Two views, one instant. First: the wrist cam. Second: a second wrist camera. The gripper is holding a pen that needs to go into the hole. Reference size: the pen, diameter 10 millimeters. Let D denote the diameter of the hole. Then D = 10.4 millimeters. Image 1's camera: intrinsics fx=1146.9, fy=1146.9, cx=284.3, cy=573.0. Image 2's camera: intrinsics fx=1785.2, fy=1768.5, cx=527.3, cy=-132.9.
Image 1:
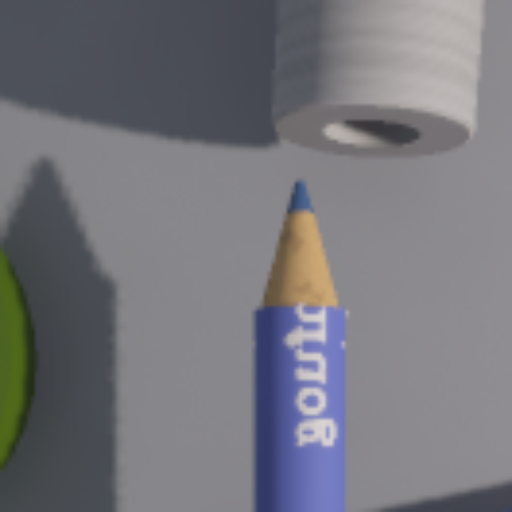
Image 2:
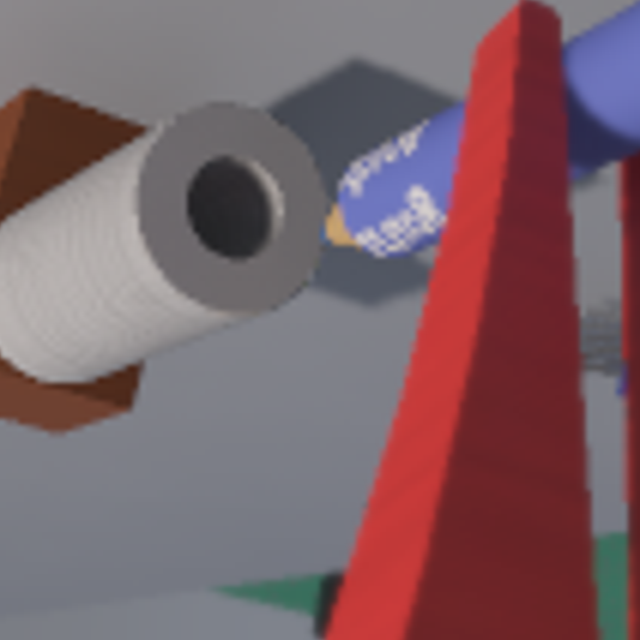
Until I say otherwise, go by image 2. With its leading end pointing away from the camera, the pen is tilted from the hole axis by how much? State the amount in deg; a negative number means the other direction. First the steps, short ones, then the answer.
If it were straight, the pen would be seen about 32° from end-on
It's seen about 29° from end-on
Its rear end leans 32 - 29 = 3° towards the camera, so its leading end points away from the camera
So: 3

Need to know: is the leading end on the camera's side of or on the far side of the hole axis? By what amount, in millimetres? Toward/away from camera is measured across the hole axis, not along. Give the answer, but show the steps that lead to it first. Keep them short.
Image 2: leading end at (323, 236), hole at (235, 206)
Image 1: leading end at (299, 181), hole at (372, 133)
Let g be the gap along the axis, d the offset away from image 2's camera, and s the offset downward in image 2
s ≈ 6.3 mm
In image 2 it looks 6.4 mm out along the axis: 0.49 g + 0.87 d - 0.03 s = 6.4
In image 1 it looks 5.1 mm out along the axis: 0.97 g + 0.16 d - 0.19 s = 5.1
Solving: g = 5.8 mm, d = 4.3 mm
So: 4.3 mm to the far side

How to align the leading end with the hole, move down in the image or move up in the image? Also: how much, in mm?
6.3 mm up

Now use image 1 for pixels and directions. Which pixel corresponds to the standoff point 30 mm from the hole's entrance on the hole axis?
(353, 416)

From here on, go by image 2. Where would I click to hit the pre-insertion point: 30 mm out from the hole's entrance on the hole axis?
(393, 129)

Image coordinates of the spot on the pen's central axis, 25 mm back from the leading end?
(450, 172)

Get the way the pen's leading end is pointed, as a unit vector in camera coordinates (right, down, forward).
[-0.52, 0.38, 0.76]

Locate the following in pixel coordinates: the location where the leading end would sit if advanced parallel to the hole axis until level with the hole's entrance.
(295, 249)

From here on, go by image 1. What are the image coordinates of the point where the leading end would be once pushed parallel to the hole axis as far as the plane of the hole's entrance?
(303, 125)

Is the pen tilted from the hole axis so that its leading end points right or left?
Left

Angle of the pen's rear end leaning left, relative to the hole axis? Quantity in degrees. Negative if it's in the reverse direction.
-3
